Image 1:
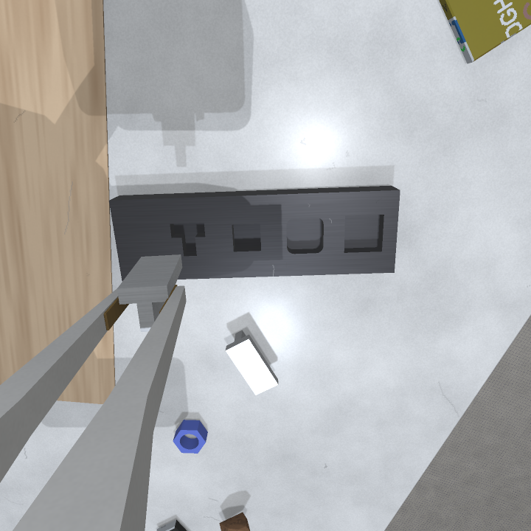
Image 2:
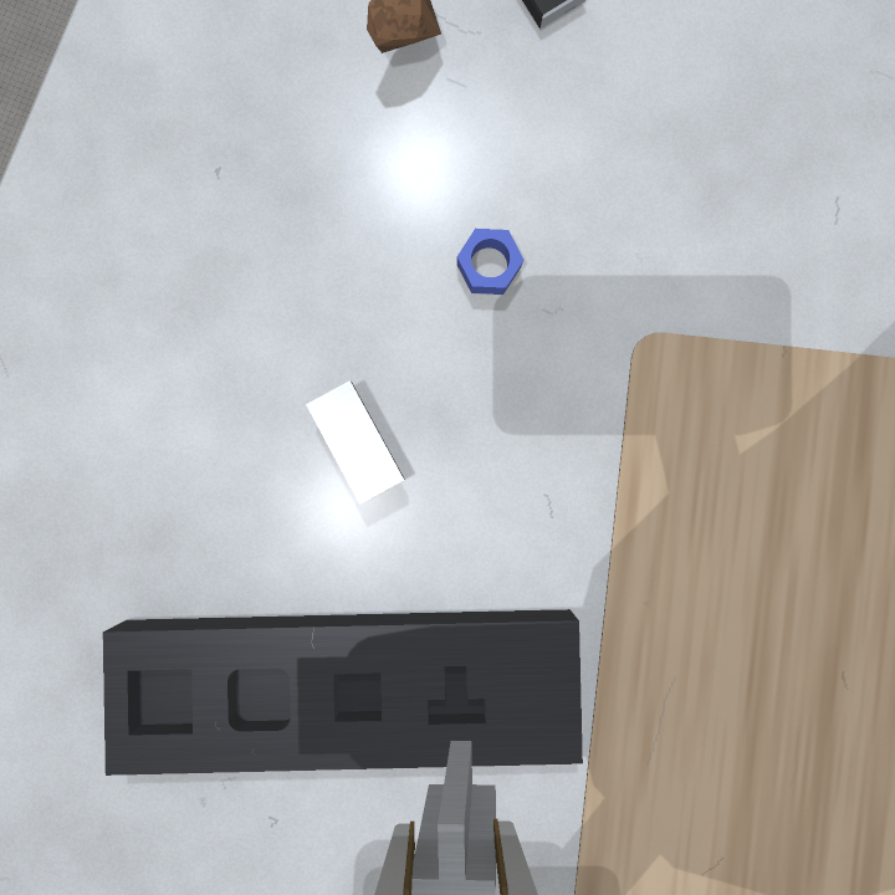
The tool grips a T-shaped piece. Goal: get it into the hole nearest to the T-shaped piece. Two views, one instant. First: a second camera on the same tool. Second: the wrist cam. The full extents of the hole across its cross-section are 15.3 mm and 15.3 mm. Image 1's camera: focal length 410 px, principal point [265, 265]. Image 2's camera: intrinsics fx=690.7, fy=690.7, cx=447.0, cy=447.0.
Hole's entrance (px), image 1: [188, 239]
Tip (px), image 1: [163, 274]
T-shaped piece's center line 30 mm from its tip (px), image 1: [145, 309]
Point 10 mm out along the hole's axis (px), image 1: [184, 246]
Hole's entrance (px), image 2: [456, 695]
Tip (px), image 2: [461, 774]
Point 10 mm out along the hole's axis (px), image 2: [456, 709]
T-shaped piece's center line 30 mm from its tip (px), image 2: [451, 865]
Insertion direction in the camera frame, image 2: [0.00, 0.01, 1.00]
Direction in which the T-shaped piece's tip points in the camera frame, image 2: [0.07, -0.01, 1.00]
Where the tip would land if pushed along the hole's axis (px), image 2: [457, 695]
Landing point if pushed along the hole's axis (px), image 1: [187, 239]
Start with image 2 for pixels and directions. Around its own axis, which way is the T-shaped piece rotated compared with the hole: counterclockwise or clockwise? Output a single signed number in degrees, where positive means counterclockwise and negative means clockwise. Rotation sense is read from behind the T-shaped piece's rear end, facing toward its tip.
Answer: 0
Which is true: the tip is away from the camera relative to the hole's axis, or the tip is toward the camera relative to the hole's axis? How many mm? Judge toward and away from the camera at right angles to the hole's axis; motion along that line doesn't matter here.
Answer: Away, 0.2 mm
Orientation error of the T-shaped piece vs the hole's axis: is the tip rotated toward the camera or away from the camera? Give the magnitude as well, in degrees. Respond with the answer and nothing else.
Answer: Toward, 1 degree
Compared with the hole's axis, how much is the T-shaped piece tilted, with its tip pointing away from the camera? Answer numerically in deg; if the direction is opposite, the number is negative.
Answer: -1
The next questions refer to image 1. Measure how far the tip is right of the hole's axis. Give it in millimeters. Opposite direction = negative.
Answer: -0.4
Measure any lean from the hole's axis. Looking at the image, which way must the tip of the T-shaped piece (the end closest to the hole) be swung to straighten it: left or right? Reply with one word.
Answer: right
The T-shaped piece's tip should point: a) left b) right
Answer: b
